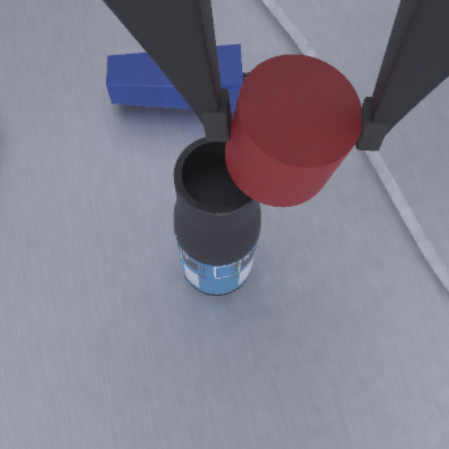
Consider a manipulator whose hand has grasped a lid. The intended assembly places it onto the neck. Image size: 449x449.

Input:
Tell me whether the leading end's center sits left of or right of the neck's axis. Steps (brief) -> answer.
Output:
Leading end at x=278, y=156, neck at x=218, y=173
Gap along the axis ≈ 7.7 mm
Pushed straight on, it lands at x=276, y=167
Its miss has a component of 56.6 px right
Scale that way ≈ 3.08 px/mm
Offset = 56.6 / 3.08 = 18.4 mm
Answer: Right
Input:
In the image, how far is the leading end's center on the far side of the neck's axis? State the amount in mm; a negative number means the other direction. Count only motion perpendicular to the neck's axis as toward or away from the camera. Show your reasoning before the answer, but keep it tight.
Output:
Leading end at x=278, y=156, neck at x=218, y=173
Gap along the axis ≈ 7.7 mm
Pushed straight on, it lands at x=276, y=167
Its miss has a component of 13.6 px away from the camera
Scale that way ≈ 2.77 px/mm
Offset = 13.6 / 2.77 = 4.9 mm
Answer: 4.9
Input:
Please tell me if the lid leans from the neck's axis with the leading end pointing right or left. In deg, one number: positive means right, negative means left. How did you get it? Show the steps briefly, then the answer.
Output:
Leading end at x=278, y=156
30 mm back along its center line: x=300, y=110
If it were straight, that would be at x=290, y=106
The difference has a component of 11.0 px right
At about 3.75 px/mm, that's 11.0 / 3.75 = 2.9 mm
Its top leans asin(2.9 / 30) = 6° that way, so its leading end points left
Answer: -6
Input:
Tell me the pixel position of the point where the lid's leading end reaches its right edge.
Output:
x=330, y=165
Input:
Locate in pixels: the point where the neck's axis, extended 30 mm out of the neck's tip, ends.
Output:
x=218, y=127
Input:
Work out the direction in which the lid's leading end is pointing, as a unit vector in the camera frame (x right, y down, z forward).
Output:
[-0.19, 0.36, 0.91]
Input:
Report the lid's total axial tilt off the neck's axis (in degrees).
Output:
6°
